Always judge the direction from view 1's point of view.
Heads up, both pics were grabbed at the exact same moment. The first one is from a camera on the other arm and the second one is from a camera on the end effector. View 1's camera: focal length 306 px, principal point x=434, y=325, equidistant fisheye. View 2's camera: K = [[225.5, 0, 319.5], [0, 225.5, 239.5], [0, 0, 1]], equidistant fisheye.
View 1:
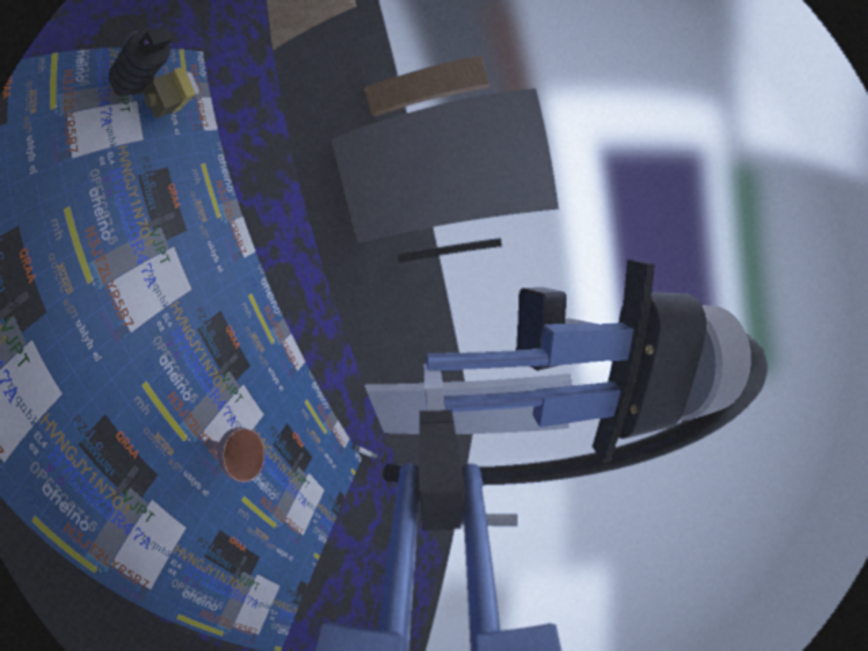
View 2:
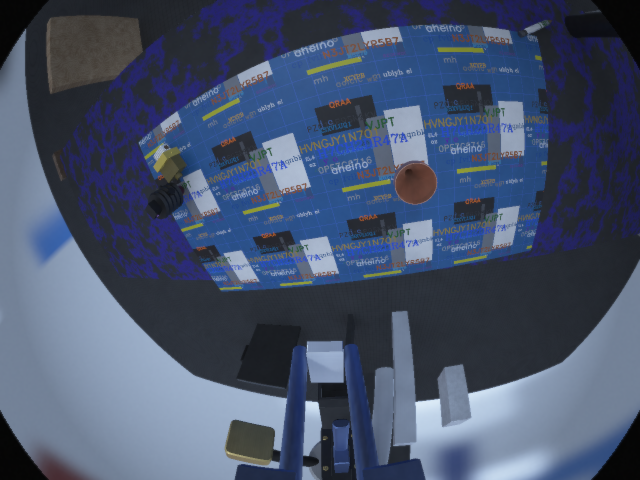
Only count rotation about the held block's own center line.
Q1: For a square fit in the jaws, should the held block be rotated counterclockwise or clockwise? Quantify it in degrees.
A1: 3° clockwise
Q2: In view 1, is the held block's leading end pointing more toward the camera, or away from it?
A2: toward
